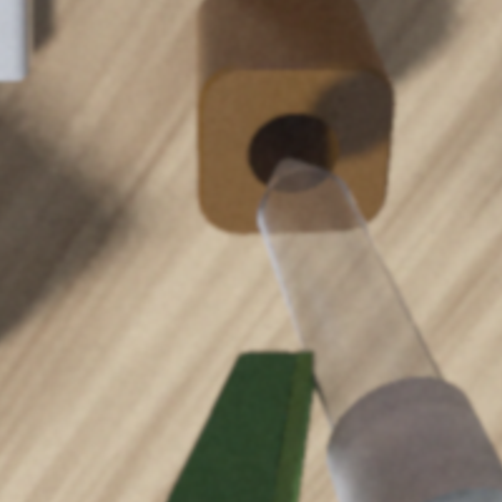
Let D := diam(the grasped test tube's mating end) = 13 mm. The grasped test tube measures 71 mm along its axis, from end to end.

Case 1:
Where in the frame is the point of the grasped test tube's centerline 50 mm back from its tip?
(385,398)

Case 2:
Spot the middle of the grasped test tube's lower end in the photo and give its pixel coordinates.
(288,169)

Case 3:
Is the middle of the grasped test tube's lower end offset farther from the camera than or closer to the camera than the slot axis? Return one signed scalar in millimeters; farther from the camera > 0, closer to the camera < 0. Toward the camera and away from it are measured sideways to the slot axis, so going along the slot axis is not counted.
1.3

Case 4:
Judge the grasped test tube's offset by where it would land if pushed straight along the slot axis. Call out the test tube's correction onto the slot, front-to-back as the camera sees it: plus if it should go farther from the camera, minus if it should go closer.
-1.3 mm

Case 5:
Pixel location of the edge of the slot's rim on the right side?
(339,145)

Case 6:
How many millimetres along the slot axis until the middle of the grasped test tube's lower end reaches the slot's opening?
1.9 mm

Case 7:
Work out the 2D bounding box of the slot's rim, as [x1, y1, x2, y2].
[247, 112, 339, 192]

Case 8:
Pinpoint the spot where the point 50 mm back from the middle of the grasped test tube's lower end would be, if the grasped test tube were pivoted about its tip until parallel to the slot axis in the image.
(330,407)

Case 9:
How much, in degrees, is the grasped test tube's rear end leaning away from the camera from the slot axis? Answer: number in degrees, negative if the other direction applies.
1

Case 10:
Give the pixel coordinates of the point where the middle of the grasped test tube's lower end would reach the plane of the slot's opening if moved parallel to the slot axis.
(286,162)

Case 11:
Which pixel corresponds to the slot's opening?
(293,153)

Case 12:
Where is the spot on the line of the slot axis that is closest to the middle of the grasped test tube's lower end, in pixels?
(294,160)

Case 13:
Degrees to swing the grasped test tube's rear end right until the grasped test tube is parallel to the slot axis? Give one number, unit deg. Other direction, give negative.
-7

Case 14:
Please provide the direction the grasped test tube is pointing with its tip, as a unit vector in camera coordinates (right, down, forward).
[-0.33, -0.44, 0.84]
